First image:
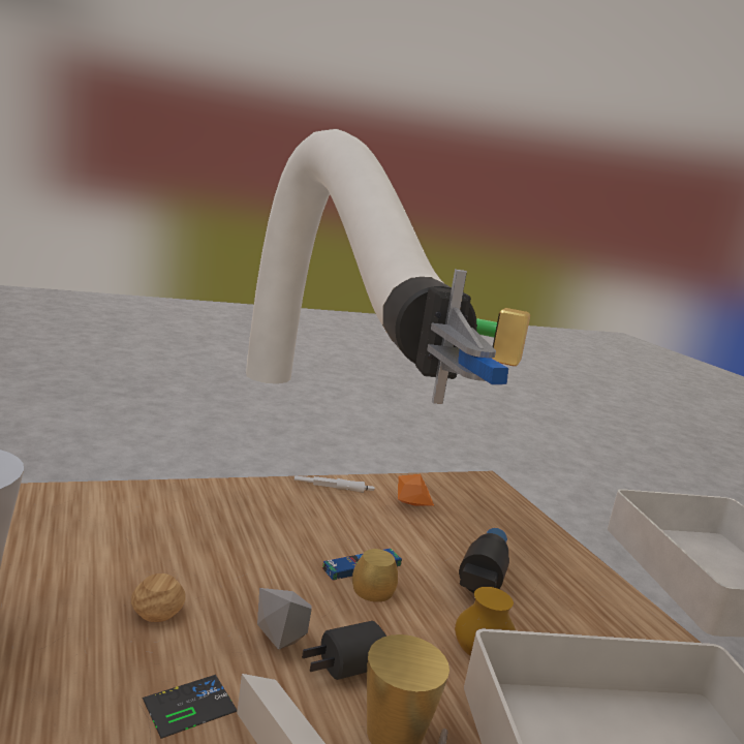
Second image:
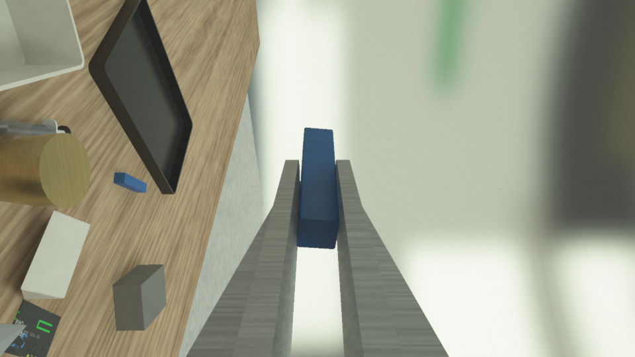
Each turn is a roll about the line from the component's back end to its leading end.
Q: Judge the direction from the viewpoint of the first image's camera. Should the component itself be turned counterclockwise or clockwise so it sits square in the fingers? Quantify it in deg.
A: Clockwise, 5°
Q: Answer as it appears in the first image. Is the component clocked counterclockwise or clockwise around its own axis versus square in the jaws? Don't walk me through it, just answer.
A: Counterclockwise
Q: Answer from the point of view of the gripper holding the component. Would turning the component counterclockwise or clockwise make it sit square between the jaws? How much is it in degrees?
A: Counterclockwise, 5°
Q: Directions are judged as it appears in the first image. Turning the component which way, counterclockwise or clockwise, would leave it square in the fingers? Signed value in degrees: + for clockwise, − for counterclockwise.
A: 5
